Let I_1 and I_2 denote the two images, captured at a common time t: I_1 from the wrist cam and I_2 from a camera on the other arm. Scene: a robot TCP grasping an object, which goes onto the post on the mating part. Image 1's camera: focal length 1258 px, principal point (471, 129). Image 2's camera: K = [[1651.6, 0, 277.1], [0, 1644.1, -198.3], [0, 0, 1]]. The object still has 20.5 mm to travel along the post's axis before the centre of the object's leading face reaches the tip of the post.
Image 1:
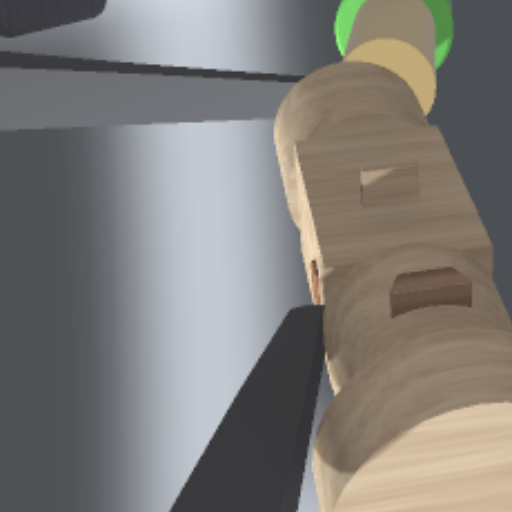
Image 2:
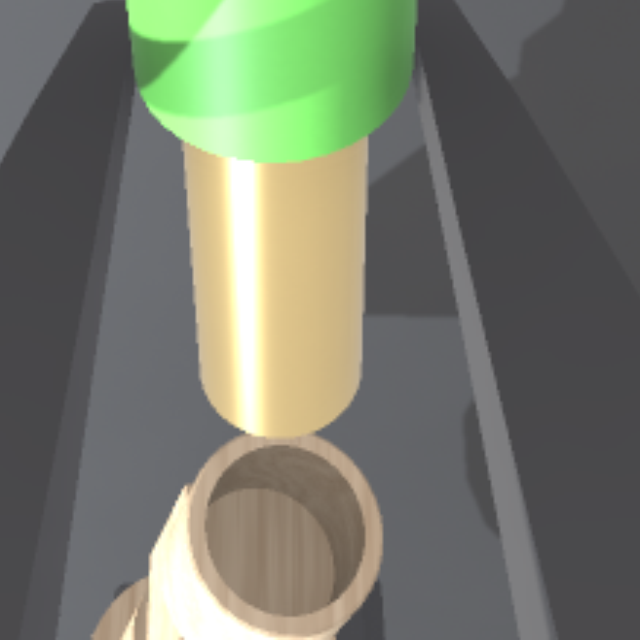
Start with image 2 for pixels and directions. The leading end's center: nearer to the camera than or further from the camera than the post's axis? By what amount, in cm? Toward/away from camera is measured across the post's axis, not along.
0.40 cm nearer
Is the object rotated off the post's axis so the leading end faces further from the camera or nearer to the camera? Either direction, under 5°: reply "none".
Nearer
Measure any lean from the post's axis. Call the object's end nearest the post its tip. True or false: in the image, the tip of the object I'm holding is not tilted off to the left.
True
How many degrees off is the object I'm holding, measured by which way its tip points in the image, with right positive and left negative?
12°
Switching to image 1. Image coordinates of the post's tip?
(386, 87)
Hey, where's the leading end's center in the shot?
(348, 128)
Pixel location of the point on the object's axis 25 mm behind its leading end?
(383, 233)
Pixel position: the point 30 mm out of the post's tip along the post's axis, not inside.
(377, 150)
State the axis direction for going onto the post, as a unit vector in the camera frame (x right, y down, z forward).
[-0.03, -0.28, 0.96]
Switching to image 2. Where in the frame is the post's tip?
(280, 364)
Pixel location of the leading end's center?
(285, 528)
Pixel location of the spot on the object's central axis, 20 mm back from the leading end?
(246, 587)
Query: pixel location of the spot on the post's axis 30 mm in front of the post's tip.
(284, 538)
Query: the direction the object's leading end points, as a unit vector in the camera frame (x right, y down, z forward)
[0.20, -0.63, -0.75]
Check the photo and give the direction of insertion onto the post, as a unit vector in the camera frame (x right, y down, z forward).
[-0.01, -0.79, -0.62]
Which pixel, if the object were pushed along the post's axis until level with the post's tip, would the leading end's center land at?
(282, 405)
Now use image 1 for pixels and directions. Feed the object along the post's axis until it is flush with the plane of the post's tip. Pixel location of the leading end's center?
(358, 87)
